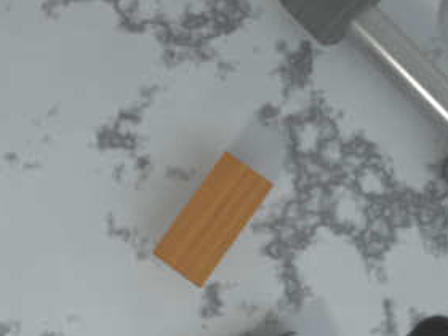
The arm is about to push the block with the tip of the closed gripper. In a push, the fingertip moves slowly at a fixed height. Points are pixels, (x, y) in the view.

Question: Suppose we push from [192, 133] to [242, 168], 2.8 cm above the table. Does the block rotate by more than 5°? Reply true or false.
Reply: true
